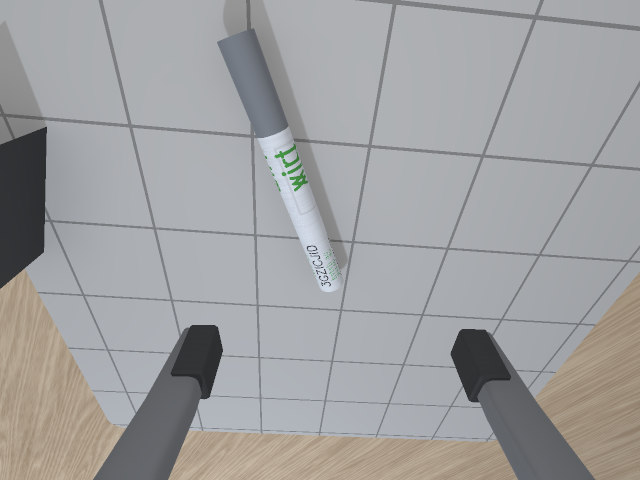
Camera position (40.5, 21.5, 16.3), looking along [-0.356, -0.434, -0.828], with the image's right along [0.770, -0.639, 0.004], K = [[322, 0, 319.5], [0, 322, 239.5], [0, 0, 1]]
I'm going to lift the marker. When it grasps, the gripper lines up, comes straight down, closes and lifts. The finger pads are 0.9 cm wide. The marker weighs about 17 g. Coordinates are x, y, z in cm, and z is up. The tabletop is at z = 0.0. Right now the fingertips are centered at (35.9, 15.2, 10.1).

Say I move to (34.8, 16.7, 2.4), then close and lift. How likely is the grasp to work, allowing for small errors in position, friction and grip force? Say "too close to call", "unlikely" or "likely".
unlikely

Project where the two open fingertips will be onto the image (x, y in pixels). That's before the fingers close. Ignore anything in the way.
(221, 202) and (363, 205)

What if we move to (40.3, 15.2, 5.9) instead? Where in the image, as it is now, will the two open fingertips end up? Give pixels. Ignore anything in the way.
(332, 189) and (524, 193)

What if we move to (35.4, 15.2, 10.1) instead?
(209, 345) and (437, 349)

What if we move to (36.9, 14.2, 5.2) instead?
(282, 245) and (445, 248)
